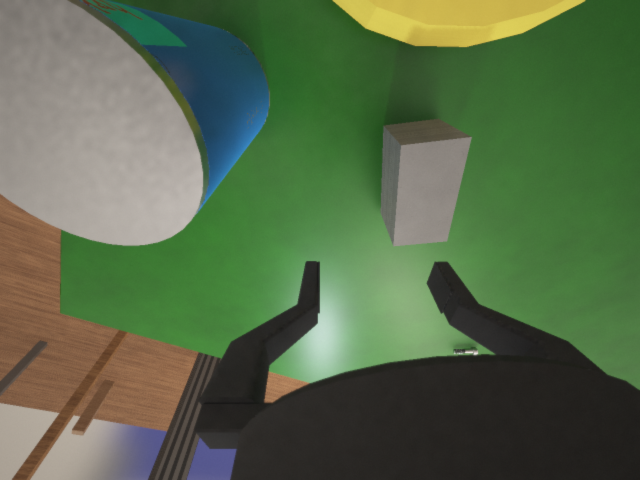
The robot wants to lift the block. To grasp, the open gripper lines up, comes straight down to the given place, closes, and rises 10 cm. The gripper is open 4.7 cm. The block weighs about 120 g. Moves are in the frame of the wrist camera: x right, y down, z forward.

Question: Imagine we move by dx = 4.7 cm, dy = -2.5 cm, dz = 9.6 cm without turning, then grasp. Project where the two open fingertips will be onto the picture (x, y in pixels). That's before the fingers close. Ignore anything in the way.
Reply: [378, 225] and [436, 225]

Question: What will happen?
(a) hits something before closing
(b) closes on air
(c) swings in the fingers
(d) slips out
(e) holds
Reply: e

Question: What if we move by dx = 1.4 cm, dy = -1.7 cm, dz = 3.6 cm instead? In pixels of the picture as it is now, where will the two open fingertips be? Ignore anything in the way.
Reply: [343, 234] and [426, 234]

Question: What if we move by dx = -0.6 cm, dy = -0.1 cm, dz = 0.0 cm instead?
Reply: [306, 270] and [416, 271]

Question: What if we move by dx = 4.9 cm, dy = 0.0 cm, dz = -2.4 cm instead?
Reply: [467, 281] and [609, 282]

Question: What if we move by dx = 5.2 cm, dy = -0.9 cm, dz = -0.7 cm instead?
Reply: [451, 252] and [569, 252]
